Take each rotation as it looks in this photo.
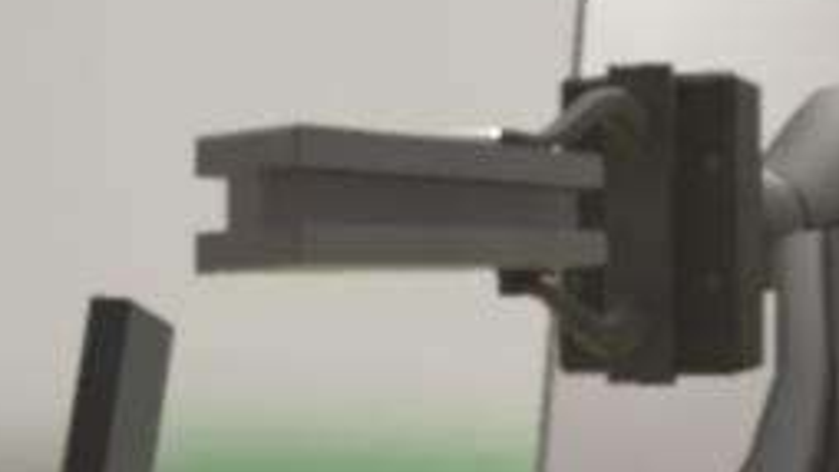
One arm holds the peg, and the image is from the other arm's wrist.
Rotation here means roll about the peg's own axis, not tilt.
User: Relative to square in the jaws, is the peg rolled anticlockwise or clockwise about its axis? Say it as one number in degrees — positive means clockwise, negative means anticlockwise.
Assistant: -3
